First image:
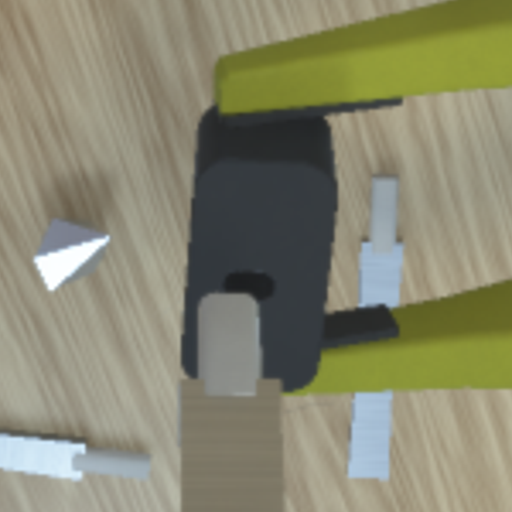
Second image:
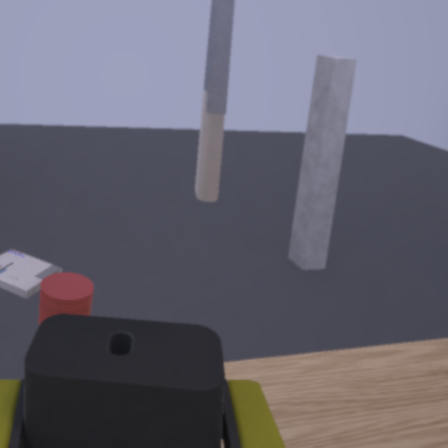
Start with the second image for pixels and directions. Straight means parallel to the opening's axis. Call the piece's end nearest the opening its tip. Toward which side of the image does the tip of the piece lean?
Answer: Left
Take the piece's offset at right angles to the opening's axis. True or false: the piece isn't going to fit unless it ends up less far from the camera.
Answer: True
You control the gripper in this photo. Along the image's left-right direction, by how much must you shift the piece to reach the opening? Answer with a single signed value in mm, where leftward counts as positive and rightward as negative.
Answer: +15.7 mm
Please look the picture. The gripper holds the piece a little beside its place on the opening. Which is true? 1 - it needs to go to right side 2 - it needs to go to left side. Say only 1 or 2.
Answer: 2
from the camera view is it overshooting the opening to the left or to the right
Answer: to the right
